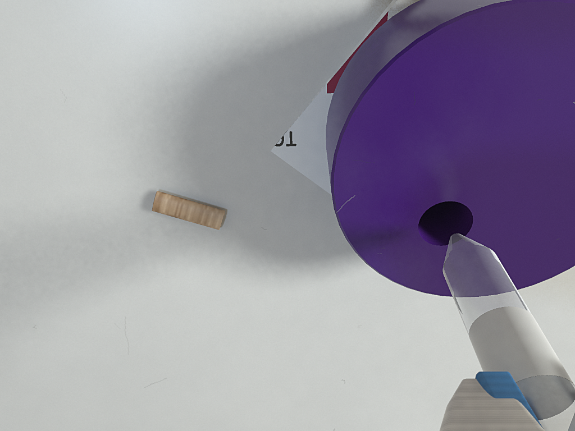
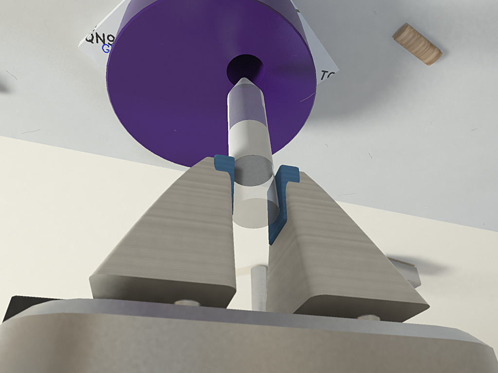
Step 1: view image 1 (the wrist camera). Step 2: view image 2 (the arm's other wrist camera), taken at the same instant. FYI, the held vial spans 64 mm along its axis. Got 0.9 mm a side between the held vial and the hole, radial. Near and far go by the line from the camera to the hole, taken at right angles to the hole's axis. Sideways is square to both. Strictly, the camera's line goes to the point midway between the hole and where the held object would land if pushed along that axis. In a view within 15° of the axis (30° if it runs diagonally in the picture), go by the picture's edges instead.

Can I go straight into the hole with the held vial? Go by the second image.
No. Shift the held vial 1 mm to the right. Then slide it straight in.
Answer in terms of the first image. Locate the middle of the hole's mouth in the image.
(445, 224)
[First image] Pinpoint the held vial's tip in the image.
(456, 238)
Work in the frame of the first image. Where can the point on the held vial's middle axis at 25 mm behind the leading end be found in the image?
(489, 305)
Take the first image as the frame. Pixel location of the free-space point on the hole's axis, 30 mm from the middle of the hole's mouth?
(482, 299)
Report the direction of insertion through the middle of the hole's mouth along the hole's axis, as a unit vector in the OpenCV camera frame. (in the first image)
[0.02, -0.54, 0.84]
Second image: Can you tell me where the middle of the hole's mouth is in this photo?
(245, 71)
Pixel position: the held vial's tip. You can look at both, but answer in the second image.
(244, 81)
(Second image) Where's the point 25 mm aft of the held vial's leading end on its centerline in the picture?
(247, 122)
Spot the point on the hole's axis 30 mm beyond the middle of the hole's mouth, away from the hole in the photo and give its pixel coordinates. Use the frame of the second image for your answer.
(249, 119)
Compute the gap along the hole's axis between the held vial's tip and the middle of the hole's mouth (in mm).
7
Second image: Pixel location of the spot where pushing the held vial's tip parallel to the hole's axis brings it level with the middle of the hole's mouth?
(243, 71)
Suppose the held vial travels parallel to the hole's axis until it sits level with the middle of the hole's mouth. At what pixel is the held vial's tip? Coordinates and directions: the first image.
(448, 224)
